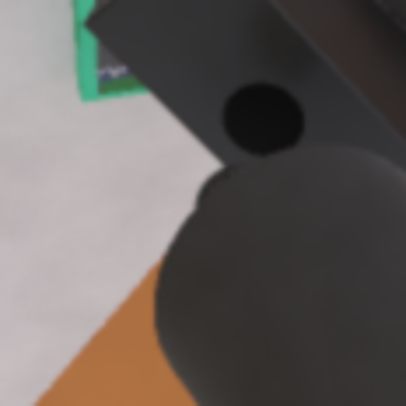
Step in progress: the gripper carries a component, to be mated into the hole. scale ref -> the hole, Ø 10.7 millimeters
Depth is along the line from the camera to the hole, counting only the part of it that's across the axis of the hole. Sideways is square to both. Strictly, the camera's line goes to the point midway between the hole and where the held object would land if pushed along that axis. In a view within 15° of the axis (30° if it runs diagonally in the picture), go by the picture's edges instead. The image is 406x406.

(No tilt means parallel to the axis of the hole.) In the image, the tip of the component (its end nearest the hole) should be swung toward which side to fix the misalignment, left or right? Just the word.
right
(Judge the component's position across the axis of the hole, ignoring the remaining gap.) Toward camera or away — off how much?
4.9 mm away from the camera.
